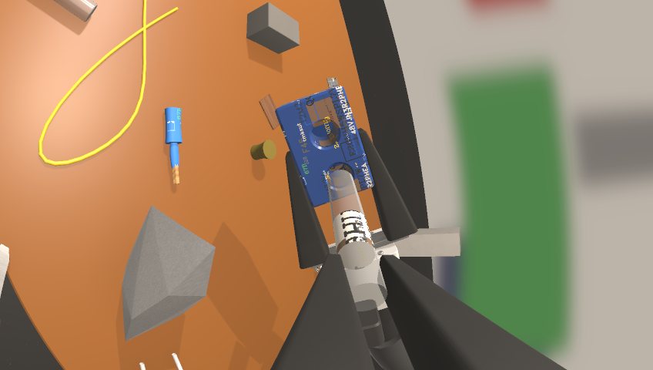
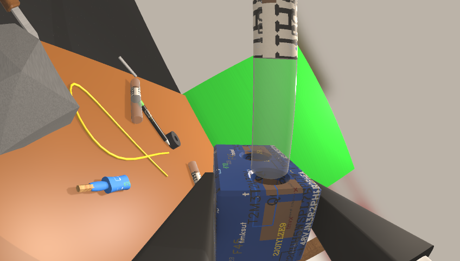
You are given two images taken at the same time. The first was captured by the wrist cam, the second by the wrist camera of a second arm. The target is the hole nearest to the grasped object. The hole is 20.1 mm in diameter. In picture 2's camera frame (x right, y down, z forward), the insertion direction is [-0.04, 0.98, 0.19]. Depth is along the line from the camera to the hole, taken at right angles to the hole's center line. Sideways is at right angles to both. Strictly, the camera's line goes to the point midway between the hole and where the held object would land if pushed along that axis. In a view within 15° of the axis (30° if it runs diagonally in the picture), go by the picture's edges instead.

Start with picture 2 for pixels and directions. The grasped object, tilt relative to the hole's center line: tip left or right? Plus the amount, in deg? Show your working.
Tip at [269, 169]
50 mm back along its center line: [275, 70]
If it were straight, that would be at [277, 71]
The difference has a component of 2.0 px left
At about 2.13 px/mm, that's 2.0 / 2.13 = 0.9 mm
Its rear end leans asin(0.9 / 50) = 1° that way, so its tip points right
=> 1° right
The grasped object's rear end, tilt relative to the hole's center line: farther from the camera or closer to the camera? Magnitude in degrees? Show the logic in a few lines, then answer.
If it were straight, the grasped object would be seen about 69° from end-on
It's seen about 60° from end-on
Its rear end leans 69 - 60 = 9° closer to the camera, so its tip points farther from the camera
=> 9° closer
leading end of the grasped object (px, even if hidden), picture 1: [340, 181]
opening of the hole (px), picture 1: [339, 176]
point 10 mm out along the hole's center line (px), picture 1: [341, 180]
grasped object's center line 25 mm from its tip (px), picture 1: [343, 197]
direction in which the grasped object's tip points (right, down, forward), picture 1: [-0.06, -0.47, 0.88]
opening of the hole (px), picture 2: [269, 175]
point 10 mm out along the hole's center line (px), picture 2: [271, 158]
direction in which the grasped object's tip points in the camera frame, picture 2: [0.01, 0.94, 0.33]
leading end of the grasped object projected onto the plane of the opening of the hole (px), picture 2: [268, 177]
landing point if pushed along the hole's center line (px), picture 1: [339, 179]
